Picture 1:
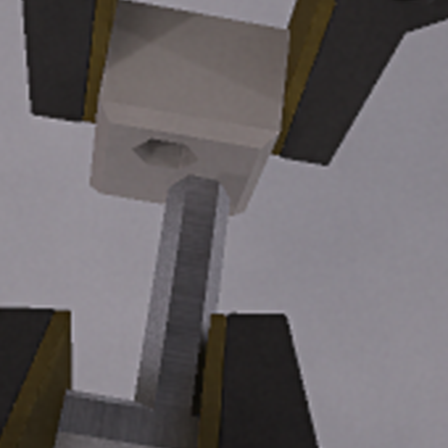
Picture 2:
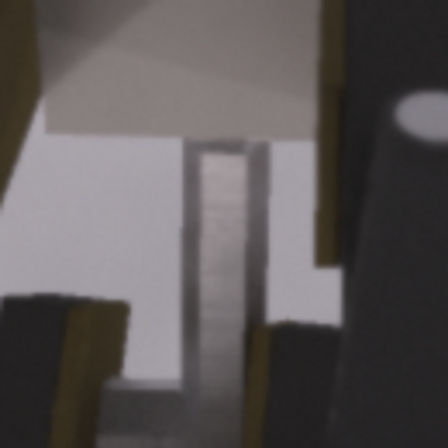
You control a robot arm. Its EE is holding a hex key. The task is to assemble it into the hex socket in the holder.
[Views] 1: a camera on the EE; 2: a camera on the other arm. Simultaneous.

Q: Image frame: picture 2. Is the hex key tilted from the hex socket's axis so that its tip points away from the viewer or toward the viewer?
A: Away
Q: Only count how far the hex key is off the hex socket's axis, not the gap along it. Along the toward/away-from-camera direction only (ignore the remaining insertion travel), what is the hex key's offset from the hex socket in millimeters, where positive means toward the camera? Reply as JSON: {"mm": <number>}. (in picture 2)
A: {"mm": 0.7}
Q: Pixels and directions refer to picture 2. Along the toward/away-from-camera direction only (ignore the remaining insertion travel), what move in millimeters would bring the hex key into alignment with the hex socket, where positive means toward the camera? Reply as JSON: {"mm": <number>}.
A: {"mm": -0.7}
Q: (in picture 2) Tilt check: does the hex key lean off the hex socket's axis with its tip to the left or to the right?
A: Right
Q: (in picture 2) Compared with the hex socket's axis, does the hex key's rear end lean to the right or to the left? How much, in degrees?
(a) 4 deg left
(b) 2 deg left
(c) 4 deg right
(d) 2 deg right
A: b
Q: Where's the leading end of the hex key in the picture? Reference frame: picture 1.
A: (199, 190)
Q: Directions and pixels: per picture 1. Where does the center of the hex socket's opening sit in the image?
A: (165, 154)
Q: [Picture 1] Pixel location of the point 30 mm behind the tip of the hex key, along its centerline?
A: (165, 434)
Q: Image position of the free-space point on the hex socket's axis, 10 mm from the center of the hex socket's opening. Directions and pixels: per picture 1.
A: (153, 231)
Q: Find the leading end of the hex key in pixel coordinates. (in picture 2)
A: (226, 125)
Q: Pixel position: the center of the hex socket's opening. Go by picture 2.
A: (170, 86)
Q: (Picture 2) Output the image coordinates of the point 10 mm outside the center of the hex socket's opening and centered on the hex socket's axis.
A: (173, 177)
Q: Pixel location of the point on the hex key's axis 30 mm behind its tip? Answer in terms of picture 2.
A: (222, 418)
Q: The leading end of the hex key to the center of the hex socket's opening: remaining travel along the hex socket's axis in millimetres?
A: 3.9 mm
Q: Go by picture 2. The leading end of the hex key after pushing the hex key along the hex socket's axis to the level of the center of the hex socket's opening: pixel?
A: (226, 89)
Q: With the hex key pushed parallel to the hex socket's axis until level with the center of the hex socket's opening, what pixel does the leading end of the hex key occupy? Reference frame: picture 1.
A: (203, 160)
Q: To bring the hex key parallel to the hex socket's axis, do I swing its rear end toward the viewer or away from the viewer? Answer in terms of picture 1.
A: Away
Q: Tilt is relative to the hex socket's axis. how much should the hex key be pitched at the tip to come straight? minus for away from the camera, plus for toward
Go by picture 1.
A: +9°
